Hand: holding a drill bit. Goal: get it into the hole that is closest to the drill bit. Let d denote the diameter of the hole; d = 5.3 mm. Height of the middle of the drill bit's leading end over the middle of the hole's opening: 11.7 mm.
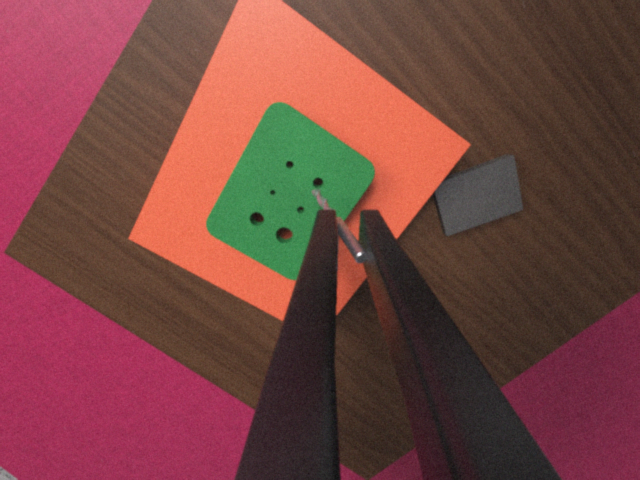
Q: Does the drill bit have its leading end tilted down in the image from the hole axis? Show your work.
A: Leading end at (316, 191)
50 mm back along its center line: (353, 246)
If it were straight, that would be at (314, 224)
The difference has a component of 24.1 px down in the image
At about 2.92 px/mm, that's 24.1 / 2.92 = 8.3 mm
Its rear end leans asin(8.3 / 50) = 10° that way, so its leading end points up in the image
Answer: no
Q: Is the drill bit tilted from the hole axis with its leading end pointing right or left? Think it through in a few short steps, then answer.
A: Leading end at (316, 191)
50 mm back along its center line: (353, 246)
If it were straight, that would be at (314, 224)
The difference has a component of 40.4 px right
At about 3.11 px/mm, that's 40.4 / 3.11 = 13.0 mm
Its rear end leans asin(13.0 / 50) = 15° that way, so its leading end points left
Answer: left
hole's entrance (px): (318, 183)
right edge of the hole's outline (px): (323, 183)
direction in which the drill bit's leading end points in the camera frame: [-0.26, -0.49, 0.83]
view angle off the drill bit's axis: 26 degrees
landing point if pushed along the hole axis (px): (316, 186)
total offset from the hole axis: 1.7 mm
